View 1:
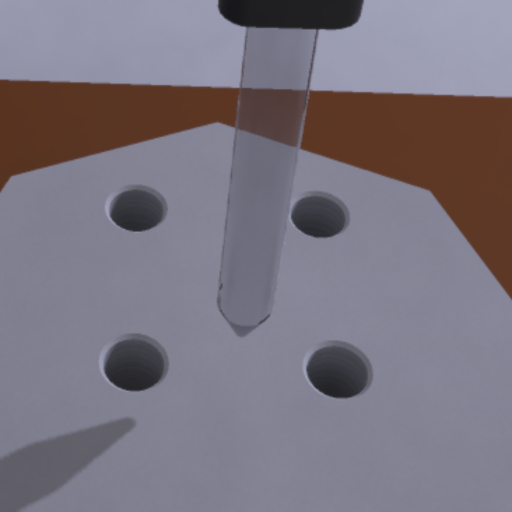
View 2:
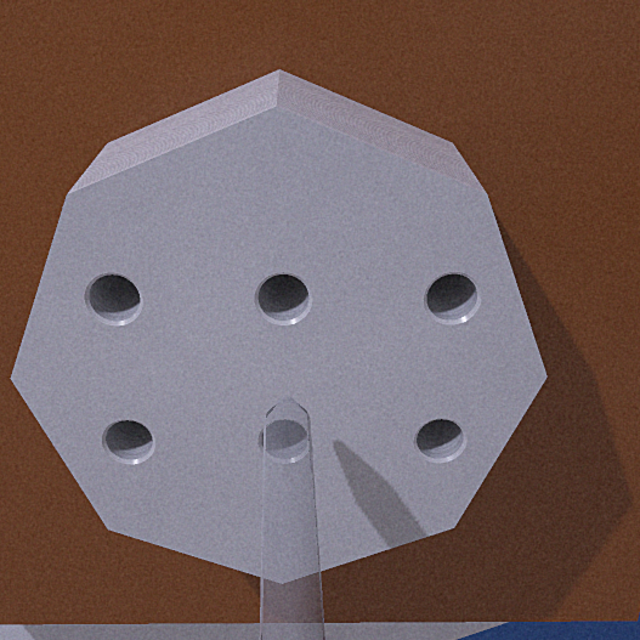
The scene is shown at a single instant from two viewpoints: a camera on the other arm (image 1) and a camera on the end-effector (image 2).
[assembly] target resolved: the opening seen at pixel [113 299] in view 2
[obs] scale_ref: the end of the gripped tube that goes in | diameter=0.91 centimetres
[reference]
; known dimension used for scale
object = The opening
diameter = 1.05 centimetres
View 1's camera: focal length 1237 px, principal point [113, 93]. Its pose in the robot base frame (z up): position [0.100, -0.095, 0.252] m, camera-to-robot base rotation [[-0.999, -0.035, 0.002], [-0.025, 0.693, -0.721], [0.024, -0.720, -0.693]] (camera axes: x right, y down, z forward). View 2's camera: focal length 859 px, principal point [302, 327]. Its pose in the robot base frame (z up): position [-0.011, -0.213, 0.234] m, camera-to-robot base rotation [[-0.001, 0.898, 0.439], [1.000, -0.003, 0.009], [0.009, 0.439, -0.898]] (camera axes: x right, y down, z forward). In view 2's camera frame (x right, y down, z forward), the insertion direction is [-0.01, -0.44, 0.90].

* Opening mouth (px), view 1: [318, 214]
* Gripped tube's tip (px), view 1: [241, 331]
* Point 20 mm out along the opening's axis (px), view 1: [334, 141]
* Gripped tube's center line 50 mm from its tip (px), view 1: [270, 120]
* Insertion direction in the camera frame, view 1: [-0.02, 0.72, 0.69]
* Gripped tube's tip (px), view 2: [286, 400]
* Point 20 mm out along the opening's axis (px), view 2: [93, 344]
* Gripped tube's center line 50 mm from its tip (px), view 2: [290, 576]
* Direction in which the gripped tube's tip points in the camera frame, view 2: [-0.03, -0.46, 0.89]
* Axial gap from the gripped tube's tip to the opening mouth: 10.9 mm
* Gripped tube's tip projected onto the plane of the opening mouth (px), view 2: [287, 373]
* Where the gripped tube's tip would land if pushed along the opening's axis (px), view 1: [235, 369]

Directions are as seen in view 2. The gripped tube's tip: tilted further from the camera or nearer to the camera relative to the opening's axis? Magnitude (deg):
Nearer, 0.8°

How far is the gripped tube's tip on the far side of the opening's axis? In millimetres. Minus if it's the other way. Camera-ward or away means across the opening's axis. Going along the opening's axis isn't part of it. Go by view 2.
8.8

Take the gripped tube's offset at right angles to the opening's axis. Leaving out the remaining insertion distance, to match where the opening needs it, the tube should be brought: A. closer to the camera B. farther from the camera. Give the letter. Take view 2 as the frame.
A

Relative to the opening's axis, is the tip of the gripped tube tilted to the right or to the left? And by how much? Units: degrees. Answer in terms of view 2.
Left, 1.3°

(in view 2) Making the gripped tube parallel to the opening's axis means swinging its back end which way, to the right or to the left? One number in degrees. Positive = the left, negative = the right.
1.3

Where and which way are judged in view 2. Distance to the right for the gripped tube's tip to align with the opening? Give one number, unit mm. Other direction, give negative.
-38.5

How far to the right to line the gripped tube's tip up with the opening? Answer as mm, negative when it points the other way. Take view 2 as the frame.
-38.5

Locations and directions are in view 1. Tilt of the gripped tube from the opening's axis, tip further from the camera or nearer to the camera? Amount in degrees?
Further, 1.3°

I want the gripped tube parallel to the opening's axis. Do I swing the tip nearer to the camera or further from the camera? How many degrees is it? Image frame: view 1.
Nearer, 1.3°
